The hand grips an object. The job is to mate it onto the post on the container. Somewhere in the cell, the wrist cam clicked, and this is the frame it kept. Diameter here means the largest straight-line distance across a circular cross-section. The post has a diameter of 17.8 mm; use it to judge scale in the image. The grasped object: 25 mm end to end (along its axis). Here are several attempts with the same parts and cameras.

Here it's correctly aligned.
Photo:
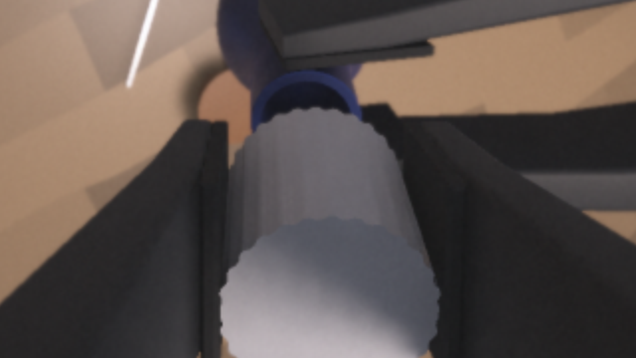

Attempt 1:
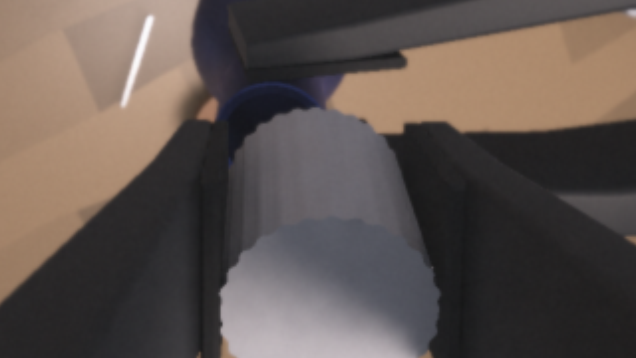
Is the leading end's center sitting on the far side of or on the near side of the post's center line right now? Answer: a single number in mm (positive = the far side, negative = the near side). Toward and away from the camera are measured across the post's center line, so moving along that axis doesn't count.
+1

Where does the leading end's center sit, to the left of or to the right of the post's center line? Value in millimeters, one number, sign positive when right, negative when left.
+6

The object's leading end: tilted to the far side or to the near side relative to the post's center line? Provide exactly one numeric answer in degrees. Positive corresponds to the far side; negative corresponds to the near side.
-1.9

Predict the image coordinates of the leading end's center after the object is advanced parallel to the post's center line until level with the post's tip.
(309, 144)

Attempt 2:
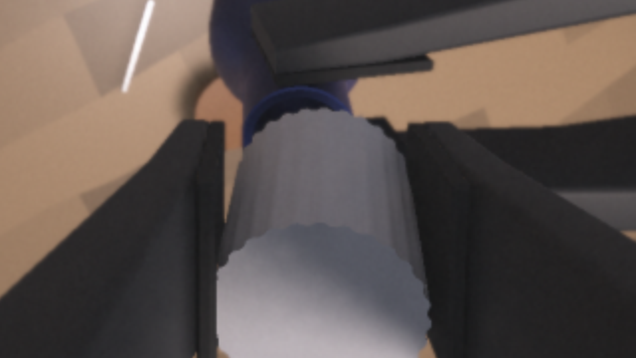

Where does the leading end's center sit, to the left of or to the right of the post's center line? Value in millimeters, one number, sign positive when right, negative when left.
+2

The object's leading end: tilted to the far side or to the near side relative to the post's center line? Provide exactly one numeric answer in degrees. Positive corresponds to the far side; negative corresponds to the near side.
-0.9

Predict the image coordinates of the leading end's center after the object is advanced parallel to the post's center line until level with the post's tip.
(315, 139)

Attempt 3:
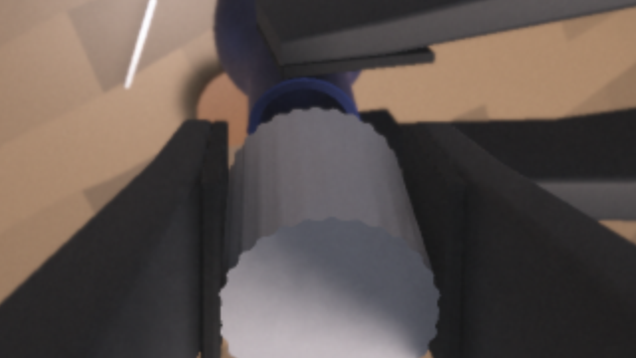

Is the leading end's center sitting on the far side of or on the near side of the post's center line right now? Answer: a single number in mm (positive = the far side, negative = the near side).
0

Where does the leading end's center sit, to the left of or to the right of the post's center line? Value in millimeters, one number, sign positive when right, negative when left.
+1

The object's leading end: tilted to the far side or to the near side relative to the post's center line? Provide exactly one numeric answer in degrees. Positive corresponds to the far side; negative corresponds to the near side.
-0.2

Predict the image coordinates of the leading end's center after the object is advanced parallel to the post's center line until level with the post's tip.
(307, 131)
